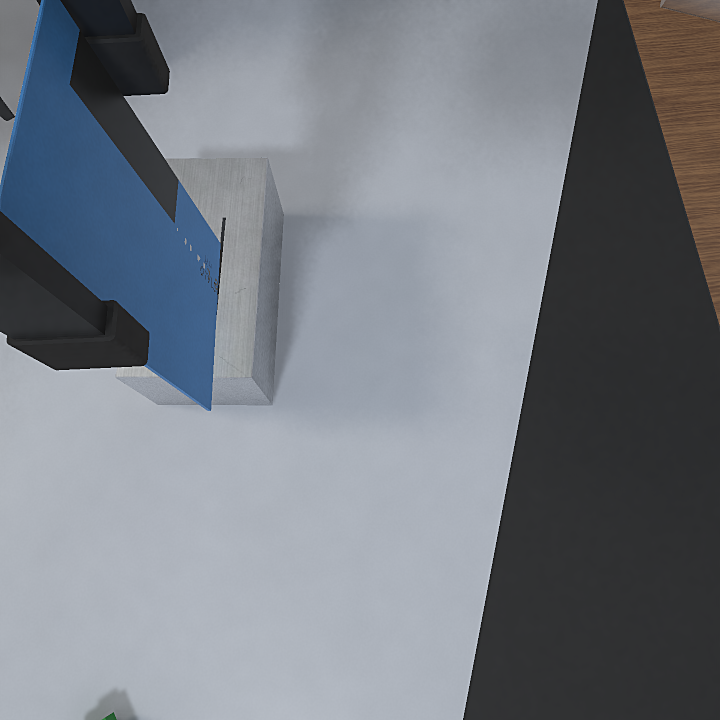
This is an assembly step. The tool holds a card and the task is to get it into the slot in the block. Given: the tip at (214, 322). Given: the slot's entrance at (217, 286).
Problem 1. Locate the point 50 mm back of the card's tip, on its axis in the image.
(131, 229)
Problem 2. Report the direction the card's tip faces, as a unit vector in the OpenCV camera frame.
[0.12, 0.35, 0.93]
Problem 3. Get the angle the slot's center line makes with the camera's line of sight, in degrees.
29°
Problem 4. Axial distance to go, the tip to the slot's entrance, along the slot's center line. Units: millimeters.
23.5 mm
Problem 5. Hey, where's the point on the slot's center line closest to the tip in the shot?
(197, 253)
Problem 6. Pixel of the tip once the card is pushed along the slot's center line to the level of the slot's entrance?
(233, 348)
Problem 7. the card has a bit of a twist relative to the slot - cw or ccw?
ccw
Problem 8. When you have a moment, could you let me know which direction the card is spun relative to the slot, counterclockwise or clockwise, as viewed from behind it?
Counterclockwise
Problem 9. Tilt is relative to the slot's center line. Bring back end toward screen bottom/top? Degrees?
Toward screen bottom, 3°
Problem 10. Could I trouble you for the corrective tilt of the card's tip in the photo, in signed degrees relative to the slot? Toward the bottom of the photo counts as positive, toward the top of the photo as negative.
-3°
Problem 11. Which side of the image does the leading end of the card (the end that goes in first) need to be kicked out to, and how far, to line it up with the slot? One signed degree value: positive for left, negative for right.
6°
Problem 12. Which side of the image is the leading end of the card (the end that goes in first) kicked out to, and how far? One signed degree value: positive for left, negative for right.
-6°
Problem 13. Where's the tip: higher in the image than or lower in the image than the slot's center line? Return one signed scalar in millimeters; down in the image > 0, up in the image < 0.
22.8
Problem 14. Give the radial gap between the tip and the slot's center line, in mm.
23.9 mm
